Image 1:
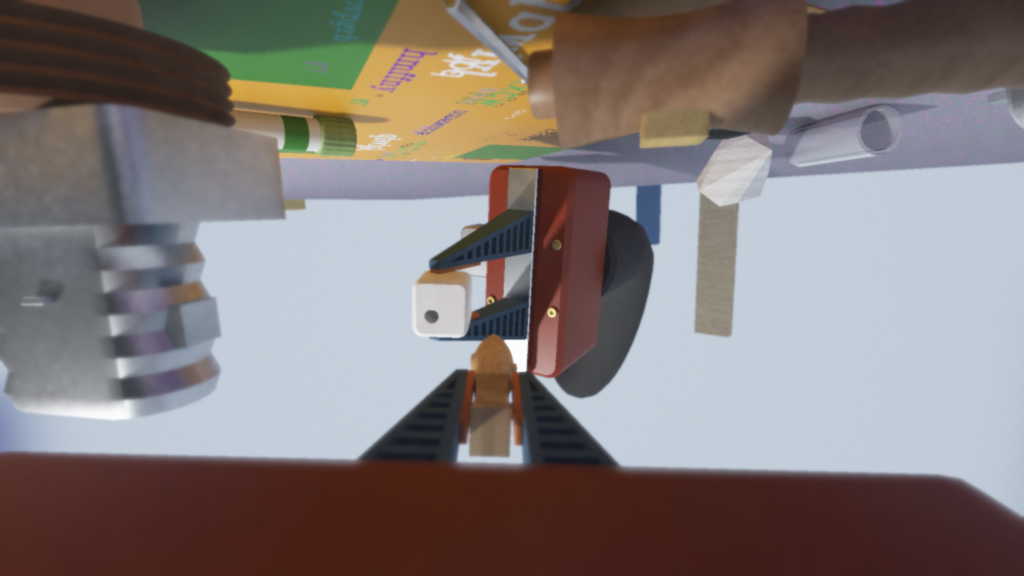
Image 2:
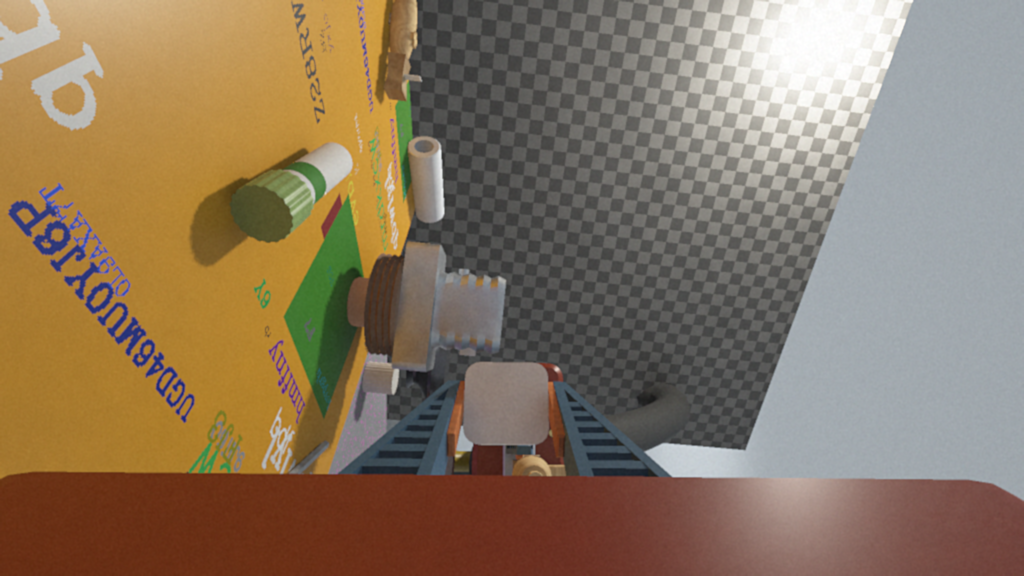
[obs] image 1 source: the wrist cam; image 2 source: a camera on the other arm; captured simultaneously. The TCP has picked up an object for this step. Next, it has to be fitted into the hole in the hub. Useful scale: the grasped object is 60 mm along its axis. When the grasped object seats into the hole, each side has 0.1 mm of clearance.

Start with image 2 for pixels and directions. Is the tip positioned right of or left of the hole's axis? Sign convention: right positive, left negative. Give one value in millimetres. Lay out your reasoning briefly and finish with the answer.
Tip at [535, 480], hole at [514, 398]
Gap along the axis ≈ 6.1 mm
Pushed straight in, it lands at [537, 481]
Its miss has a component of 21.3 px right
Scale that way ≈ 3.53 px/mm
Offset = 21.3 / 3.53 = 6.0 mm
Answer: 6.0
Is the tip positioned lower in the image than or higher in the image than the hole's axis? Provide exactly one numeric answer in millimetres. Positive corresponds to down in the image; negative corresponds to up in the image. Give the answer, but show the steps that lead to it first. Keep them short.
Tip at [535, 480], hole at [514, 398]
Gap along the axis ≈ 6.1 mm
Pushed straight in, it lands at [537, 481]
Its miss has a component of 83.5 px down in the image
Scale that way ≈ 3.72 px/mm
Offset = 83.5 / 3.72 = 22.4 mm
Answer: 22.4
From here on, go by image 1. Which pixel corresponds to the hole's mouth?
[431, 316]
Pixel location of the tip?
[494, 340]
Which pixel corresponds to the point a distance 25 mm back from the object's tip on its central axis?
[492, 369]
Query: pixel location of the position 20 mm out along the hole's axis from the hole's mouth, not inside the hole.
[422, 334]
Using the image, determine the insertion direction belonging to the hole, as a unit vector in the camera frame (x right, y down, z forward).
[-0.02, -0.22, 0.97]
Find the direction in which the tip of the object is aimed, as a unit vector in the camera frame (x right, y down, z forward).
[-0.02, -0.22, 0.97]
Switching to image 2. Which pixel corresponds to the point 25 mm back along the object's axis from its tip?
[531, 475]
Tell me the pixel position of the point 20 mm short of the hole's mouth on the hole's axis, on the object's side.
[513, 404]
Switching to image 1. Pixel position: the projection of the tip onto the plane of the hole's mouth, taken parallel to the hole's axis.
[494, 335]
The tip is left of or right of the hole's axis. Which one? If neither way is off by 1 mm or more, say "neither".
right
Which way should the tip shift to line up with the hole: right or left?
left
